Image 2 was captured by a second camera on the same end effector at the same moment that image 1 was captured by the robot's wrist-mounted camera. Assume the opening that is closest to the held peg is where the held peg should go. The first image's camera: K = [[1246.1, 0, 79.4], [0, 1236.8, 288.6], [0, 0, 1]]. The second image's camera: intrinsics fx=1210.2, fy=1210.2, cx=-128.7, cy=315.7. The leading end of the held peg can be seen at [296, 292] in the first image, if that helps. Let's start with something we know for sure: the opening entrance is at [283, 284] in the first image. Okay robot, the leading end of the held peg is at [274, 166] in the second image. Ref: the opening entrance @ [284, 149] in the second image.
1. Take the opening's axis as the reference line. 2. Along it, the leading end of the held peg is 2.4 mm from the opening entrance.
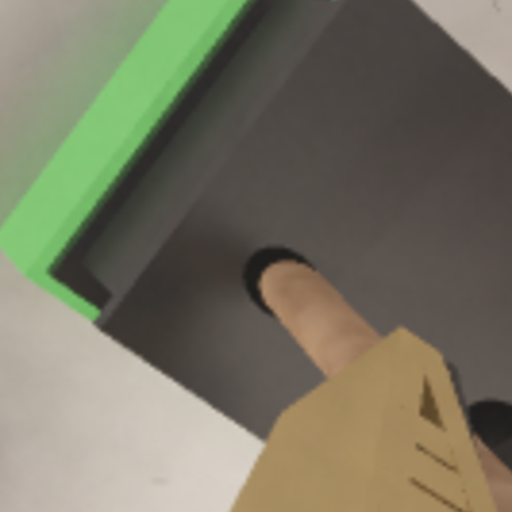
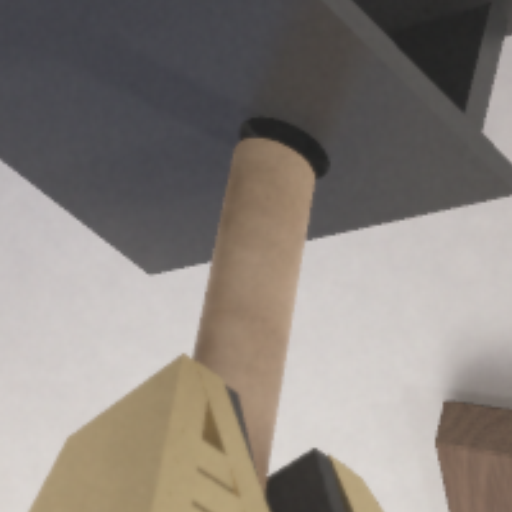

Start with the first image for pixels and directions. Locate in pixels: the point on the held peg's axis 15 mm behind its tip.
[351, 353]

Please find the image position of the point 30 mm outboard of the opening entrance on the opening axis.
[431, 380]

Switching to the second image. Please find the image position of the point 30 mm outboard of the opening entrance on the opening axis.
[200, 422]

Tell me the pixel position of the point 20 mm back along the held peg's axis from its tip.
[242, 340]

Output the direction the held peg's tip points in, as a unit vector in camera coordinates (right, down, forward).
[0.30, -0.83, 0.48]

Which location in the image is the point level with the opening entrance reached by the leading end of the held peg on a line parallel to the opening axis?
[280, 146]

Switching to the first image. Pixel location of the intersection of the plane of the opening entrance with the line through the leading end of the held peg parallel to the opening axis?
[287, 286]

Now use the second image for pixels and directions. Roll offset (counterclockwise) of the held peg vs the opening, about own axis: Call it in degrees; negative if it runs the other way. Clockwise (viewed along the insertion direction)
2

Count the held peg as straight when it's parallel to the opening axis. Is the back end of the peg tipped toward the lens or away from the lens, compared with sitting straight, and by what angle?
Toward the lens, 6°

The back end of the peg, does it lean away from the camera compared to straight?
No

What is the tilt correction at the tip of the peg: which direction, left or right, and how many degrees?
Right, 5°

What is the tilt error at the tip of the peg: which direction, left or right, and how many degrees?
Left, 5°

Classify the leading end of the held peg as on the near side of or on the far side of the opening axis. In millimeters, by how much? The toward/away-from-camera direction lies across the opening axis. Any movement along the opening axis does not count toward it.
Near side, 0.3 mm

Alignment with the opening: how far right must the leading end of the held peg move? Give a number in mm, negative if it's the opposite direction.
0.4

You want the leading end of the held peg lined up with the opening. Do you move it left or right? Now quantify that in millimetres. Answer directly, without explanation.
Right, 0.4 mm
